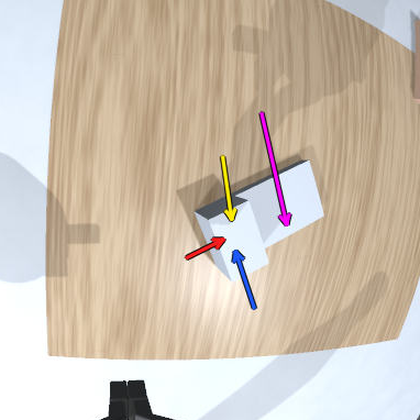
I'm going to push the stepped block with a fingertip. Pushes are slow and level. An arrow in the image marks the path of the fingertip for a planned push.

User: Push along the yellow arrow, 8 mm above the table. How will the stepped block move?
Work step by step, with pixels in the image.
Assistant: The push goes from (222, 157) to (231, 219).
In the image, it goes mostly down.
The center of mass is at (253, 222).
The push's line passes left of the center of mass.
Pushing down, left of the center of mass, turns it counterclockwise.
Answer: It slides, and turns counterclockwise by about 20° (seen from above).
